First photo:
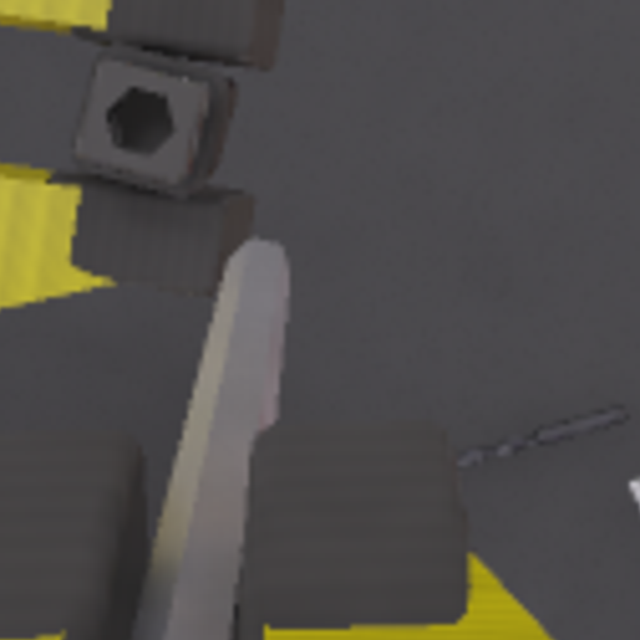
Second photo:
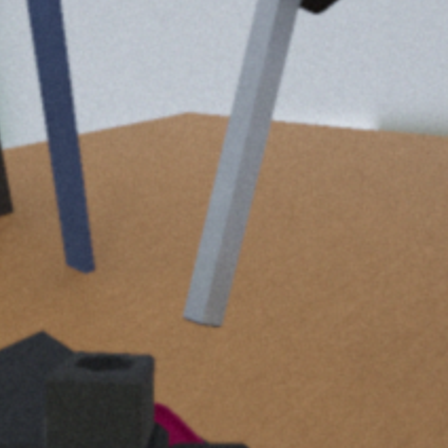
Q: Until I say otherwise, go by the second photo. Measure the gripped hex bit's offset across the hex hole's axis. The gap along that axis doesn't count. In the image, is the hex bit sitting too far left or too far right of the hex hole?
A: Right

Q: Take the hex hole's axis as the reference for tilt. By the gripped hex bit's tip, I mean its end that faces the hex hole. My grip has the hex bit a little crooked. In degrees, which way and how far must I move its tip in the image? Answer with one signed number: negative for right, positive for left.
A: -12°

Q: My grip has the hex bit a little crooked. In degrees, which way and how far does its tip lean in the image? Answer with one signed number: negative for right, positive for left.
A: 12°

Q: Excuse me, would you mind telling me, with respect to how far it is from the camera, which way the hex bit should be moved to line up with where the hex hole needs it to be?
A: Nearer the camera

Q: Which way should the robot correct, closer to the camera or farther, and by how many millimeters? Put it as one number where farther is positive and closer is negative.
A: -10.9 mm

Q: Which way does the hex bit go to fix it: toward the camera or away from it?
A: Toward the camera, 10.9 mm.
